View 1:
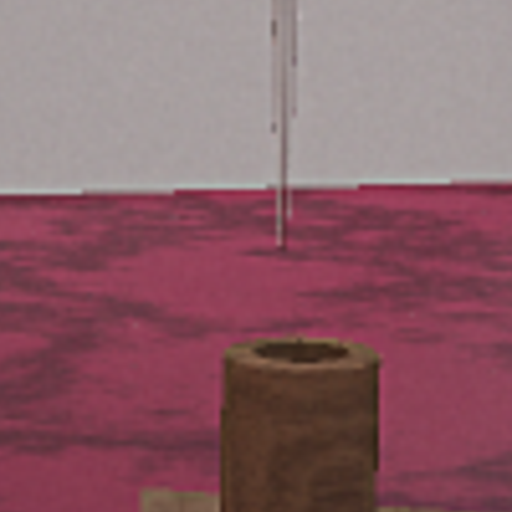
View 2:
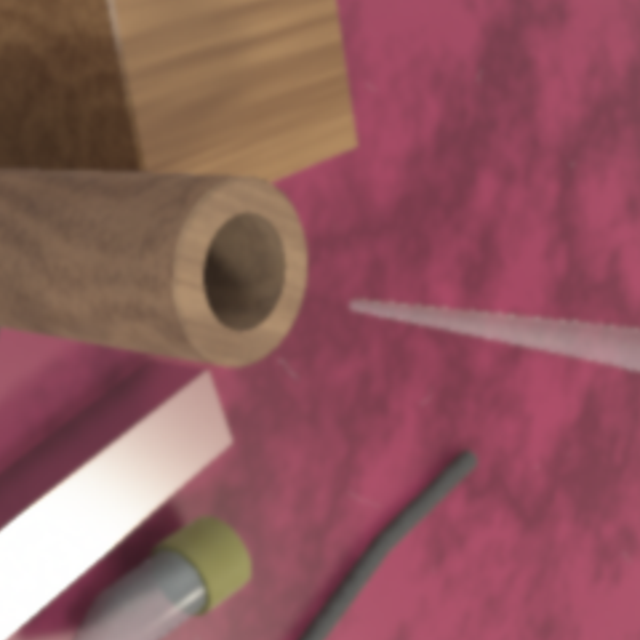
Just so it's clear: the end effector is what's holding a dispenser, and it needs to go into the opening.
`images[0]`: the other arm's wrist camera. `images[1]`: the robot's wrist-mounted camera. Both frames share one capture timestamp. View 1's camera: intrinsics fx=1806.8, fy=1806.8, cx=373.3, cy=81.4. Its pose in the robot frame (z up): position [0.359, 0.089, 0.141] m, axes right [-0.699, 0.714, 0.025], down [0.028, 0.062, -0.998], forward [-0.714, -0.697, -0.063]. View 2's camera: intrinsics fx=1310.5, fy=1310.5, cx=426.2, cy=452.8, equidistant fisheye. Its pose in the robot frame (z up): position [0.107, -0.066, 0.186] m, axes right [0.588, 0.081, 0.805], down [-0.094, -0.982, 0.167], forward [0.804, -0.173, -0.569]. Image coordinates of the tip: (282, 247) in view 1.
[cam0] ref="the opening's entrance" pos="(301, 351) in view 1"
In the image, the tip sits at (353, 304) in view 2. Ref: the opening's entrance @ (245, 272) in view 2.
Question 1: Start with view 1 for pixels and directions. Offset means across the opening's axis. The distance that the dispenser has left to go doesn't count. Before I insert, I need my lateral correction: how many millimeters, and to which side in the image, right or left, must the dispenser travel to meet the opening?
2.7 mm, right
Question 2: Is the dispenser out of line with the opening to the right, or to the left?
left
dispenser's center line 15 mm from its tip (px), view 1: (283, 127)
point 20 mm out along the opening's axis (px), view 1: (305, 192)
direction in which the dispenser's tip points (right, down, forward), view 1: [-0.01, 1.00, 0.05]
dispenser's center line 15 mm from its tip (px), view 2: (481, 324)
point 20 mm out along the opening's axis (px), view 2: (400, 289)
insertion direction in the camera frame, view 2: [-0.80, -0.17, 0.57]
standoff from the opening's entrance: 13.1 mm
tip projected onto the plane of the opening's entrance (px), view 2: (255, 292)
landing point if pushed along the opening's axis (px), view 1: (280, 351)
